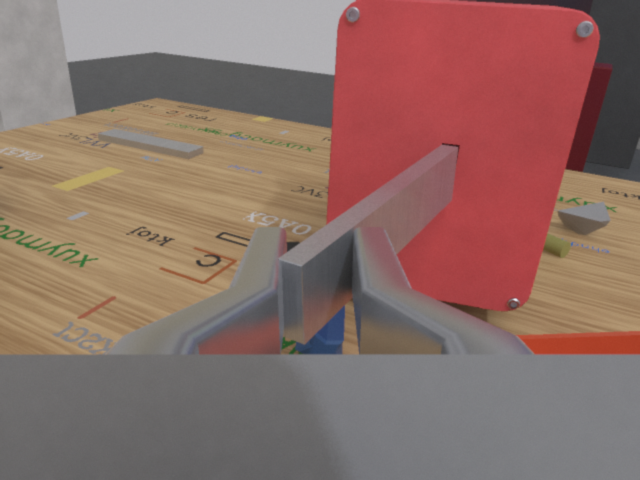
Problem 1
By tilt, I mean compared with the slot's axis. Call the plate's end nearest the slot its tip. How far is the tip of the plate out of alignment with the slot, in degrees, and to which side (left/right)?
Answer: 16 degrees, right

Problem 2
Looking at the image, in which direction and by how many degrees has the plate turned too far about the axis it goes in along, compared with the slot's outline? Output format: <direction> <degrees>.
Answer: counterclockwise 3

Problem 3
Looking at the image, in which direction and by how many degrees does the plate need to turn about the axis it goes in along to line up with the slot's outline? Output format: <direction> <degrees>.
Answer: clockwise 3

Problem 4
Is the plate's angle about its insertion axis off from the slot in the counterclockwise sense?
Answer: Yes.

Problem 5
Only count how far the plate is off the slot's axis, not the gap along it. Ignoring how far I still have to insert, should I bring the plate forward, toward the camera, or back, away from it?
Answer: I should bring it back.

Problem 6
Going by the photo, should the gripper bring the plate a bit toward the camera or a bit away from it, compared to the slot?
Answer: A bit away from the camera, 1 mm.
